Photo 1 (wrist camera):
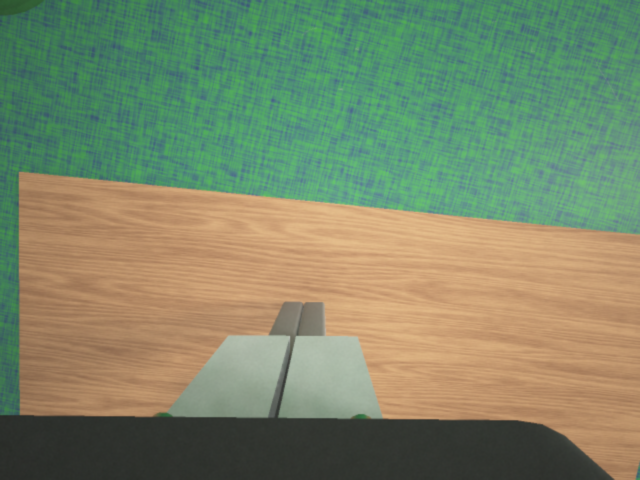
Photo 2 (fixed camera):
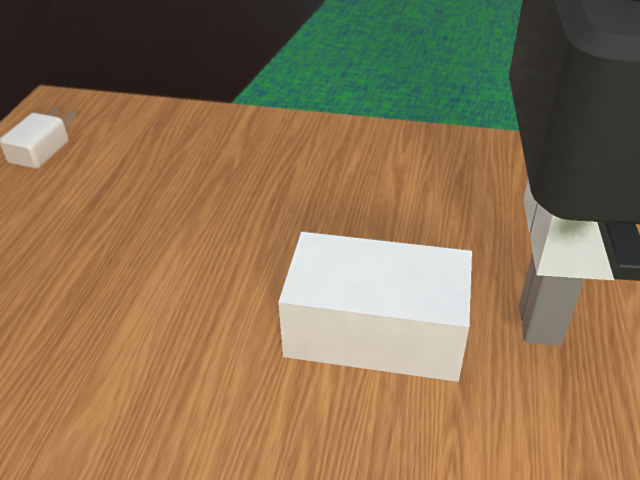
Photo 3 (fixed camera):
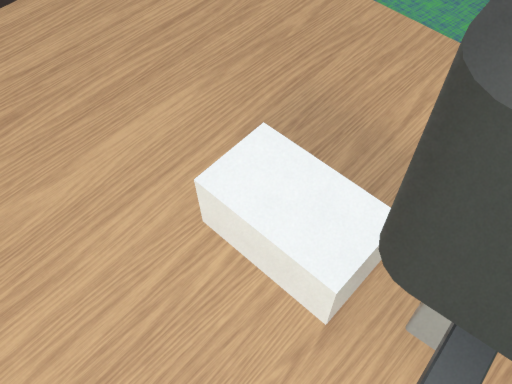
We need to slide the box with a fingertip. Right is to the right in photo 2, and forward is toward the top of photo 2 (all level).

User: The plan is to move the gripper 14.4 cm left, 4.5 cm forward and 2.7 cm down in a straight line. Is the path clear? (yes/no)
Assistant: no
